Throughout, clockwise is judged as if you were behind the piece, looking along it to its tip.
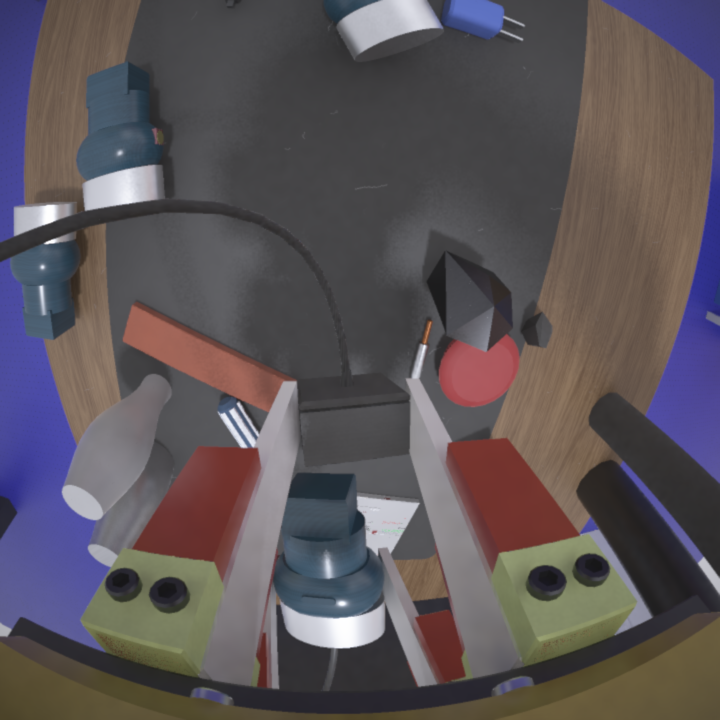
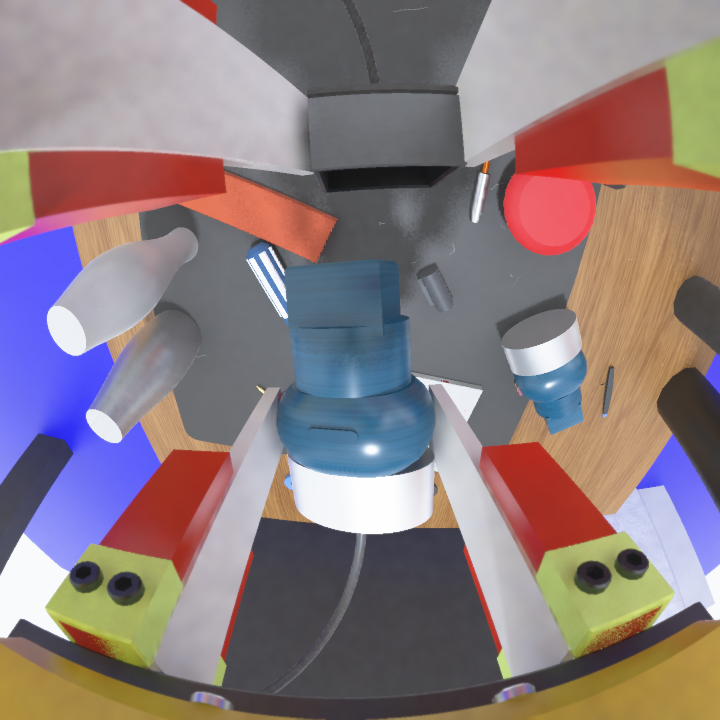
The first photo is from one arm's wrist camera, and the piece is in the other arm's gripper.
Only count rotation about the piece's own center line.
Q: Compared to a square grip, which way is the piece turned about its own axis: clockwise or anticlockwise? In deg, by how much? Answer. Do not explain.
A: 17° anticlockwise
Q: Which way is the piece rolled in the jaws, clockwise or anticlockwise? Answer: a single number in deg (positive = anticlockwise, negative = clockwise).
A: 17
